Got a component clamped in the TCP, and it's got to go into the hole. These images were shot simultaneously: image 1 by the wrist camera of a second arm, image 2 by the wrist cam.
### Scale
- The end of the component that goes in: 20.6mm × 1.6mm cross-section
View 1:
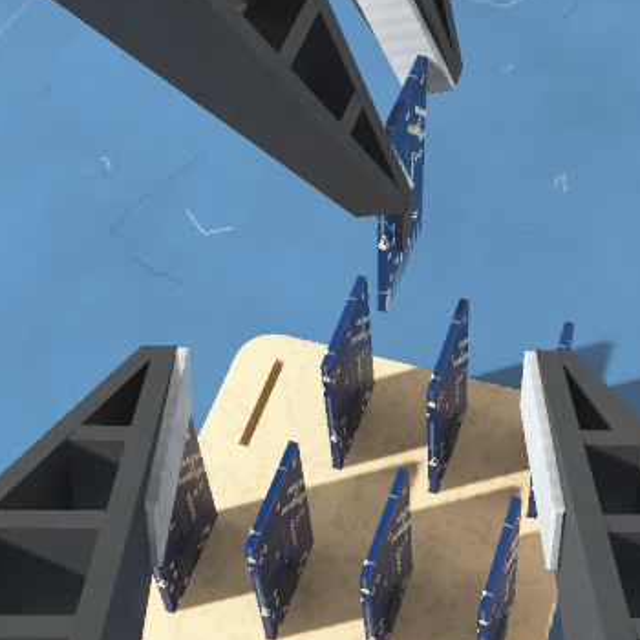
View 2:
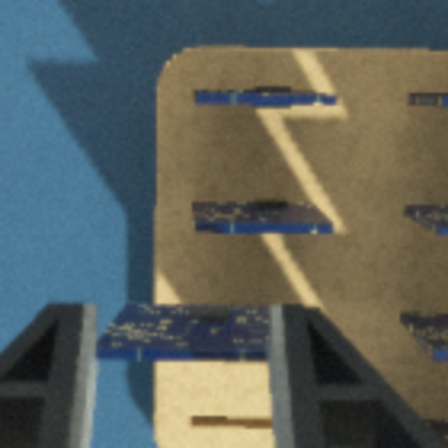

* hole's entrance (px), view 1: (262, 401)
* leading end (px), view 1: (399, 269)
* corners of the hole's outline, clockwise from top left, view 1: (276, 358), (285, 360), (247, 446), (238, 444)
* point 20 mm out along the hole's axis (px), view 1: (250, 339)
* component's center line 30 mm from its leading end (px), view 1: (402, 138)
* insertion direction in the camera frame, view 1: [0.02, 0.59, 0.81]
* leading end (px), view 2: (197, 309)
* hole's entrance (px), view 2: (249, 422)
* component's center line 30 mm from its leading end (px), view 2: (184, 343)
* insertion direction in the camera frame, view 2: [-0.03, -0.17, 0.99]
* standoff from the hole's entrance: 37 mm
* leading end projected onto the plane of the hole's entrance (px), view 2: (195, 274)
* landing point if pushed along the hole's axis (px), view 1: (405, 392)
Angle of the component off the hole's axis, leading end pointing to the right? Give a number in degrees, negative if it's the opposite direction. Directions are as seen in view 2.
4
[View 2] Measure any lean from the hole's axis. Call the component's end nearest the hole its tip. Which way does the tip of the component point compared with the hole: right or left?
Right
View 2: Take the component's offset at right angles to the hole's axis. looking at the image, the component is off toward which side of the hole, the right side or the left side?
the left side
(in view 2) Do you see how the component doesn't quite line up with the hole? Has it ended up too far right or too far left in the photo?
It's ended up too far left.
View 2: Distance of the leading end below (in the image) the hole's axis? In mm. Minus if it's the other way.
-26
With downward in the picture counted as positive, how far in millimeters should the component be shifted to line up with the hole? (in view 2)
+26 mm
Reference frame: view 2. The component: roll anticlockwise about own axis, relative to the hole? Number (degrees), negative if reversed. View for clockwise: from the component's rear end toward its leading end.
0
